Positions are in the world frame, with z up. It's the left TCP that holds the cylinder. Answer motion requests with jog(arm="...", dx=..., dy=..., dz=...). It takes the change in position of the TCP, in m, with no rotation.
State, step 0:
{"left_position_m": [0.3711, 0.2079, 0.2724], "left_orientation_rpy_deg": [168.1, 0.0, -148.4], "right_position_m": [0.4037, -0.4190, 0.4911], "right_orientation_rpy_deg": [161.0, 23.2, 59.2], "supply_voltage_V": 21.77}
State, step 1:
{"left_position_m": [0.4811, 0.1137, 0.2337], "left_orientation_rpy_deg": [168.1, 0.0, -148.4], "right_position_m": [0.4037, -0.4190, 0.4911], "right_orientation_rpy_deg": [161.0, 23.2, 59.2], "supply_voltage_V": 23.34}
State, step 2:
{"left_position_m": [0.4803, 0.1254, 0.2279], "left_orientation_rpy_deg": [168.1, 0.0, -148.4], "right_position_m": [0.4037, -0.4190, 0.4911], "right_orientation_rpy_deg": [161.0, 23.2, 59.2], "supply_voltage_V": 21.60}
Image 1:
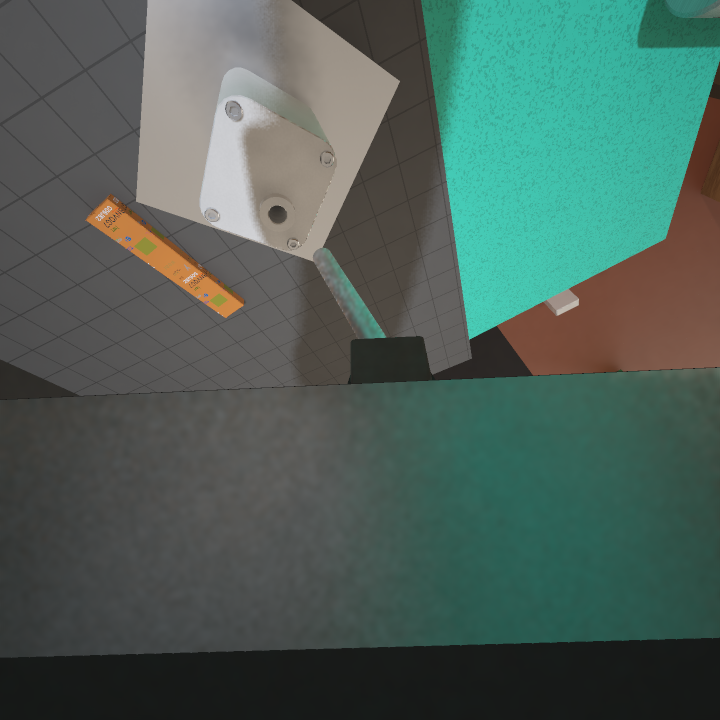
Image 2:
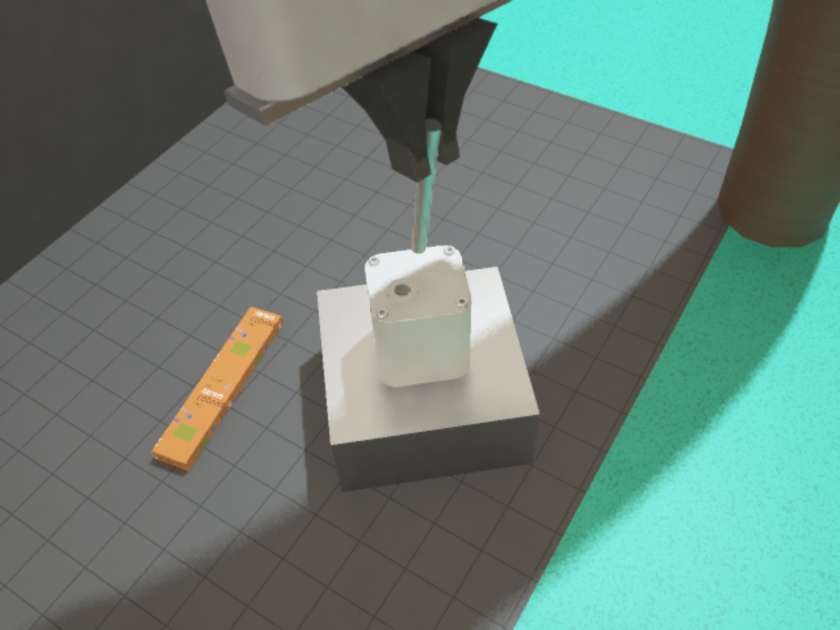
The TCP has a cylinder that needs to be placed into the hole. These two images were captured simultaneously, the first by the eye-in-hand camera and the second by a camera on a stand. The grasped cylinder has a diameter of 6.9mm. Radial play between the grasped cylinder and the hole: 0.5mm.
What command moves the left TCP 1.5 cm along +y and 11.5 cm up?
jog(arm="left", dx=0.0000, dy=0.0150, dz=0.1150)
